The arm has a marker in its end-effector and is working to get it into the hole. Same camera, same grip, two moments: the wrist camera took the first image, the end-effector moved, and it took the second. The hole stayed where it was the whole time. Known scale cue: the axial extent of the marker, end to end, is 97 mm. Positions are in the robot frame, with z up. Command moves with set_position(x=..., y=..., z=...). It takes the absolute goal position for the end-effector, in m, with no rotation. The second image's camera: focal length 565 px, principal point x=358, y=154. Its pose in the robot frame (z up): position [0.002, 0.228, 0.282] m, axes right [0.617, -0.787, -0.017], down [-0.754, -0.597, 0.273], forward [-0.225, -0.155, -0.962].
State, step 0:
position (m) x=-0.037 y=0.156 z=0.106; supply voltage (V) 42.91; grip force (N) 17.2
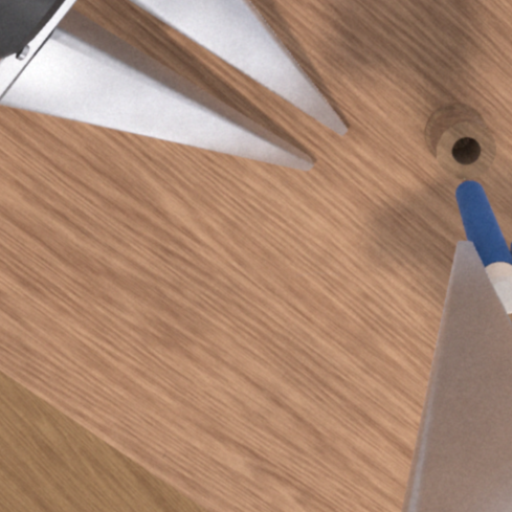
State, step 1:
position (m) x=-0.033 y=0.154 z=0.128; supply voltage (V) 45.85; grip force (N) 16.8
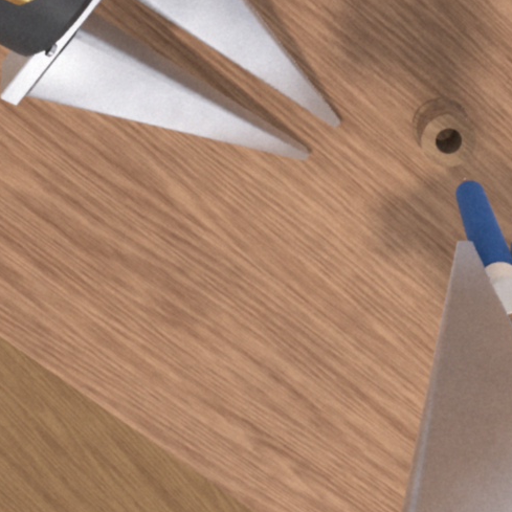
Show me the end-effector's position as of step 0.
x=-0.037 y=0.156 z=0.106
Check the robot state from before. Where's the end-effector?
x=-0.033 y=0.154 z=0.128
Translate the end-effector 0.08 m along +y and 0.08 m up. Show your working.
Now at x=-0.033 y=0.154 z=0.128
Move by x=0.000 y=0.080 z=0.080
x: -0.033 + 0.000 = -0.033
y: 0.154 + 0.080 = 0.234
z: 0.128 + 0.080 = 0.208
=> set_position(x=-0.033, y=0.234, z=0.208)
